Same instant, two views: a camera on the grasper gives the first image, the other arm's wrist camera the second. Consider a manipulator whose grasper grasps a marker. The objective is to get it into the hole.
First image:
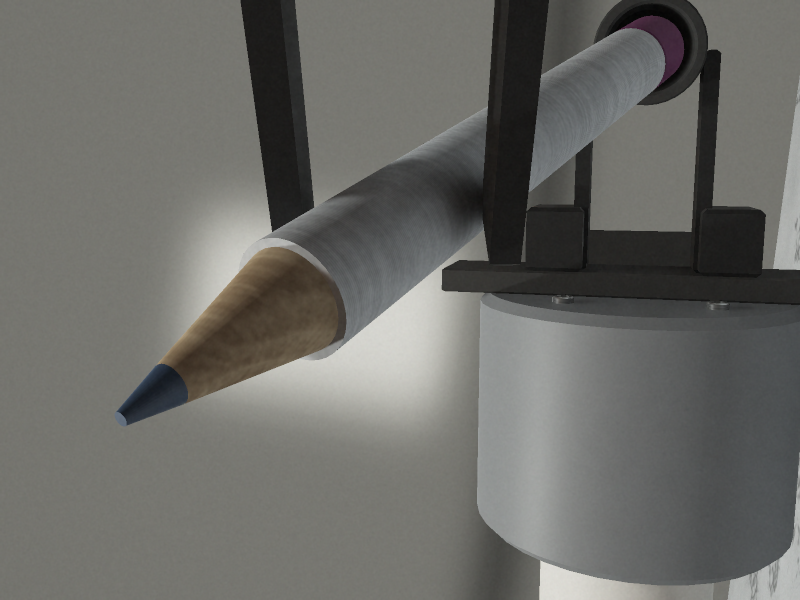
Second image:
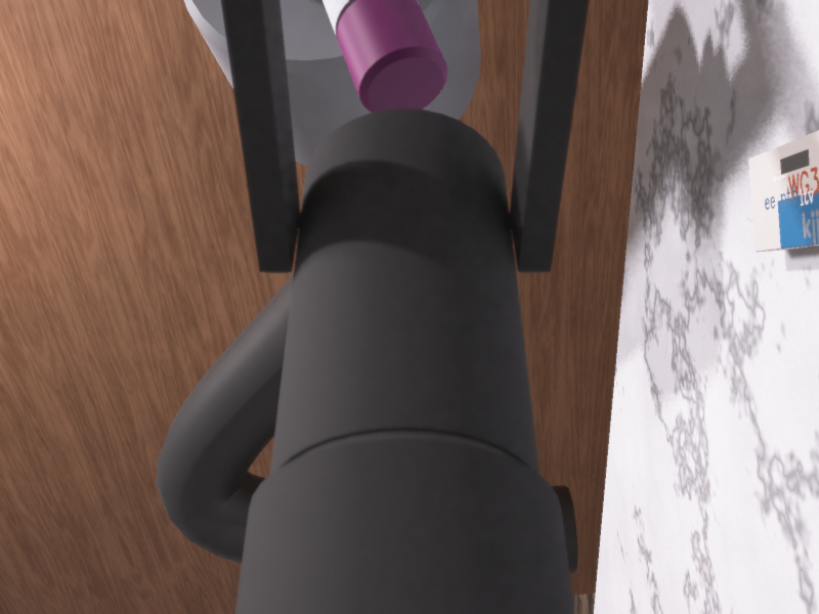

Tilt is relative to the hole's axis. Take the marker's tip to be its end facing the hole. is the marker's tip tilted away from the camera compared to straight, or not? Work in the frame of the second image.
yes

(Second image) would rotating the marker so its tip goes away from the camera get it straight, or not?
no

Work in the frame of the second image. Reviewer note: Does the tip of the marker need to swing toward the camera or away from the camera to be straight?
The tip needs to swing 11° toward the camera.

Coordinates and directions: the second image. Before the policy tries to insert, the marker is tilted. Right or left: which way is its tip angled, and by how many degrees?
Right, 17 degrees

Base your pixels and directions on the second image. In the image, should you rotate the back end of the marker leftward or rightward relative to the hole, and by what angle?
Rightward, 17°

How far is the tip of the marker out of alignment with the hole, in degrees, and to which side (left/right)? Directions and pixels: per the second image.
17 degrees, right
